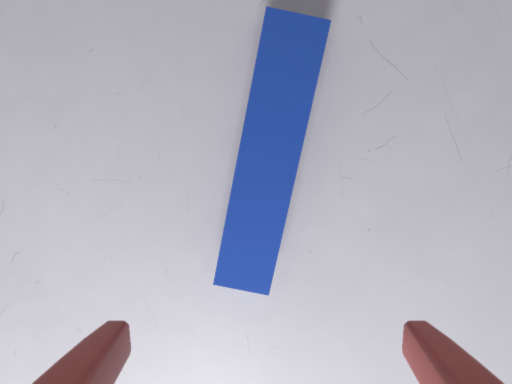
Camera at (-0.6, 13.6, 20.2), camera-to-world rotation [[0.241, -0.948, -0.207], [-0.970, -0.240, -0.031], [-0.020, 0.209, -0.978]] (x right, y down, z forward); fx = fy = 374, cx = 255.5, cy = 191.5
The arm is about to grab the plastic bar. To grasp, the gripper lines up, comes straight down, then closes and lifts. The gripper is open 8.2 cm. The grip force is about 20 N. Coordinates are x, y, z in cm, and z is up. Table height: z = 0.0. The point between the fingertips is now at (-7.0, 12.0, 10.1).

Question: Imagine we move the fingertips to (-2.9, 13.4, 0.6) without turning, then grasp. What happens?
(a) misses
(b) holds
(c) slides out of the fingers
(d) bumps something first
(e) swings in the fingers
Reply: b

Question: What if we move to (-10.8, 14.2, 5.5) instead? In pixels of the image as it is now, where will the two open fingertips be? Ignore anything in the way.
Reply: (103, 337) and (288, 337)

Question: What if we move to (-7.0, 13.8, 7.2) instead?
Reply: (109, 280) and (326, 280)

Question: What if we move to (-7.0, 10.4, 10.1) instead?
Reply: (179, 348) and (451, 348)

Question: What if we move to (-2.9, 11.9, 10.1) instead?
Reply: (158, 212) and (453, 210)

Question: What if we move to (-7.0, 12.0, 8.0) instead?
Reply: (150, 301) and (380, 301)

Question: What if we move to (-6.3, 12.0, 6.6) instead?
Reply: (164, 268) and (375, 267)

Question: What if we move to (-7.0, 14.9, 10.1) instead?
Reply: (34, 314) and (308, 314)

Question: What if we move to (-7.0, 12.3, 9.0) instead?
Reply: (131, 314) and (379, 314)
